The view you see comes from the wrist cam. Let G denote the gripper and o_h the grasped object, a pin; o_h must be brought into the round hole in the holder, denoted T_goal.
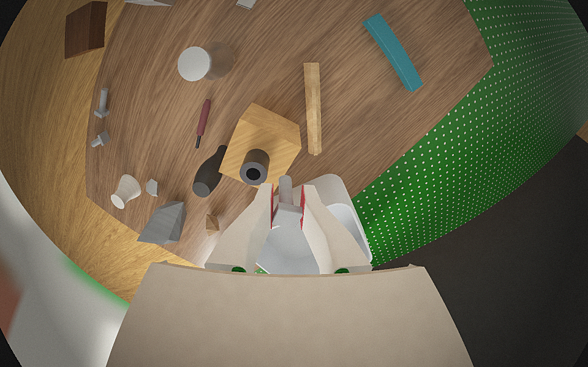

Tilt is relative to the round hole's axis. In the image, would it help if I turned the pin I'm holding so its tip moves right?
Yes

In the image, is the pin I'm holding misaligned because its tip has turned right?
No

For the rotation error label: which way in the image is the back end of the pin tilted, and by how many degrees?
Right, 4.3°

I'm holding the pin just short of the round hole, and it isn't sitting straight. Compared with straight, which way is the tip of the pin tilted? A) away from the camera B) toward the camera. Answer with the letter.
B

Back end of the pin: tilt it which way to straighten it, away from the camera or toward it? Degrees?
Toward the camera, 7.6°

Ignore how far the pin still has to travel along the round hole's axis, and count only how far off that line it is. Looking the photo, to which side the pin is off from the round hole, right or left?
Right
